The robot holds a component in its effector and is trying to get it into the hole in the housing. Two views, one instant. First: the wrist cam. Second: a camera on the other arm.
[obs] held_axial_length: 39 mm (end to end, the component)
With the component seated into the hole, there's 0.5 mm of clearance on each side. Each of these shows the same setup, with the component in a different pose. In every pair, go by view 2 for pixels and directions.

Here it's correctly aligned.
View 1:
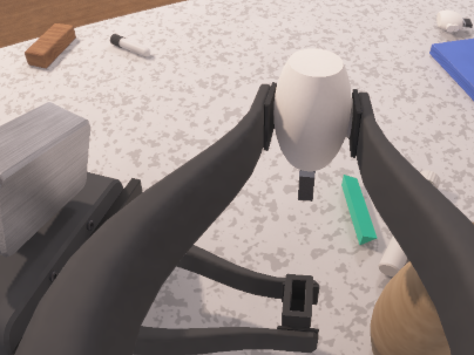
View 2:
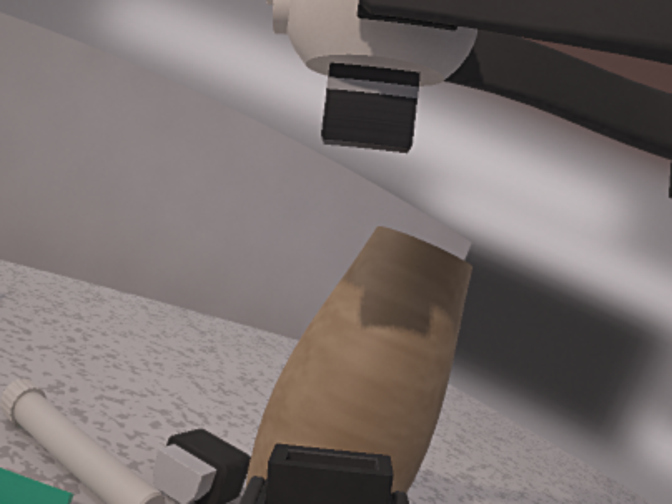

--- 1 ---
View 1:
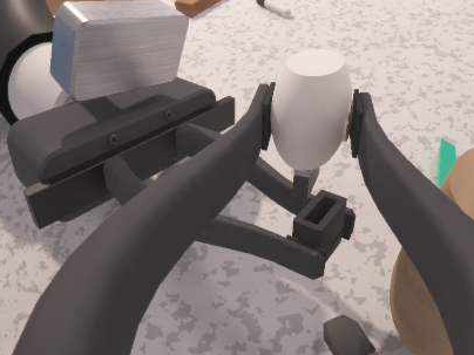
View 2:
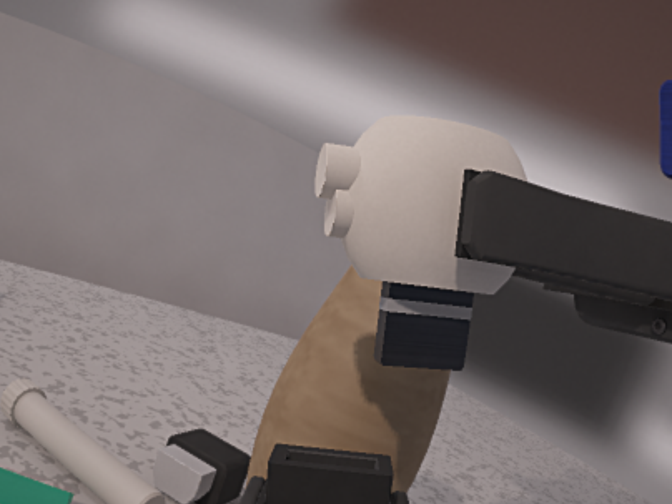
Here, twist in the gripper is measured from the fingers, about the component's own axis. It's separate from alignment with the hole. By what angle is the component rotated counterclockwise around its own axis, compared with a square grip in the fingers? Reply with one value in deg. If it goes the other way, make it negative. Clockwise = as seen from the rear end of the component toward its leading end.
-13
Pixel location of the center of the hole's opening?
(331, 459)
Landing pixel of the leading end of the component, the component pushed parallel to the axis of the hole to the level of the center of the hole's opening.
(404, 466)
